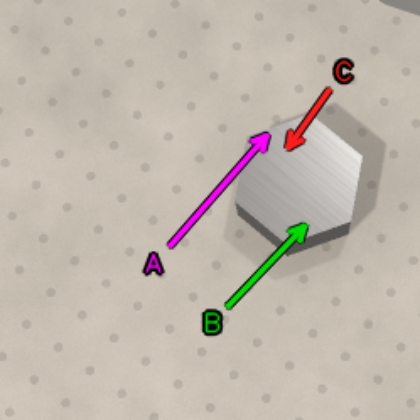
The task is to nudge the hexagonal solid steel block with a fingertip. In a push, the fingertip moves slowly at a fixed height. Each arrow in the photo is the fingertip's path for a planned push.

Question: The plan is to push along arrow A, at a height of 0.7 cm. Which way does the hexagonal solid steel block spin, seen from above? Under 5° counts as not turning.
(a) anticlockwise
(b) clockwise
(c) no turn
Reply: b
